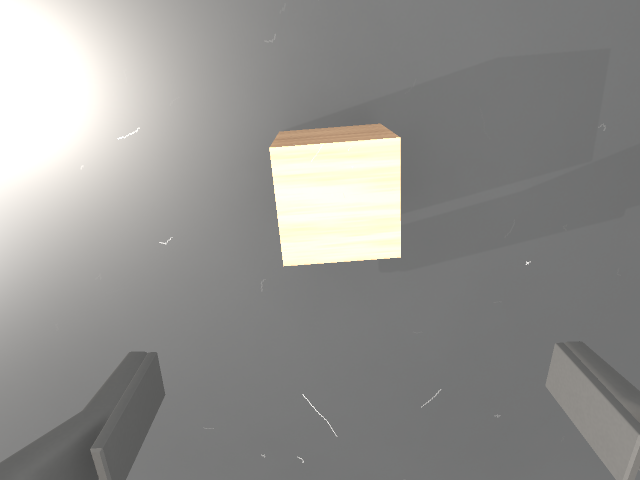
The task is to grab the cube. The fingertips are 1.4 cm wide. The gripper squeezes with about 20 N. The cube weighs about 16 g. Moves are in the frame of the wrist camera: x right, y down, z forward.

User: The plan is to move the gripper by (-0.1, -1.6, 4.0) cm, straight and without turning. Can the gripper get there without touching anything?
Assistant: No

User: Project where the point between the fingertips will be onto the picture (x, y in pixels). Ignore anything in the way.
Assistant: (344, 291)

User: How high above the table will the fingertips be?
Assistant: -0.8 cm

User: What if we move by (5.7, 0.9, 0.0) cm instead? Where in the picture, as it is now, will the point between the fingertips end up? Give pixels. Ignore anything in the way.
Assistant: (567, 401)
